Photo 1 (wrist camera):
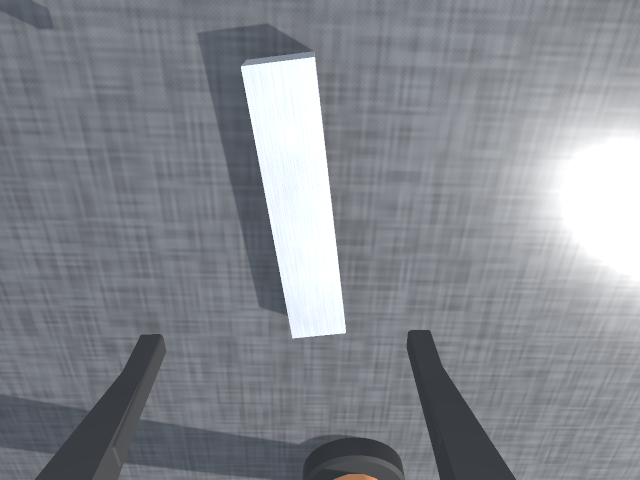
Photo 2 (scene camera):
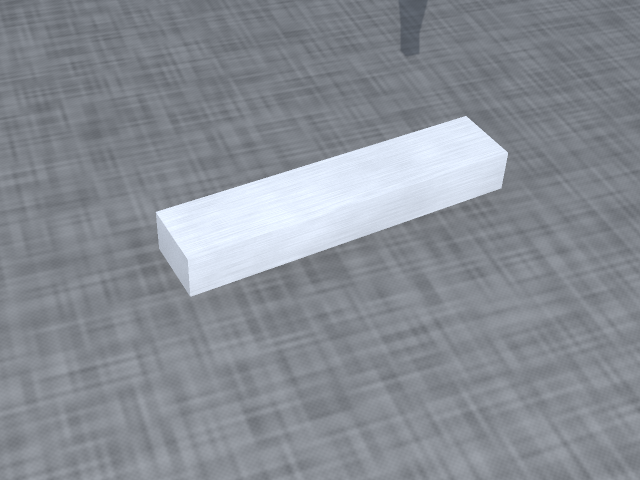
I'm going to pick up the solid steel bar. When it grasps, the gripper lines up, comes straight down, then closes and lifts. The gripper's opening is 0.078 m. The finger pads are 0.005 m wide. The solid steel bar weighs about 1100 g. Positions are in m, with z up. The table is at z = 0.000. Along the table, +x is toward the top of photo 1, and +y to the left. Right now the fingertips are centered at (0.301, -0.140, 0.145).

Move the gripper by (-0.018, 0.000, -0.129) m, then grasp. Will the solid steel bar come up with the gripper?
Yes.

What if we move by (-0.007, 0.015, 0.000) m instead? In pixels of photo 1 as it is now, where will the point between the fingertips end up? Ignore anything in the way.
(242, 356)

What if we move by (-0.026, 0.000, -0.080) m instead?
(296, 272)

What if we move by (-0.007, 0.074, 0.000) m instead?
(60, 359)

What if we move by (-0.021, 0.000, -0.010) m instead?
(289, 365)
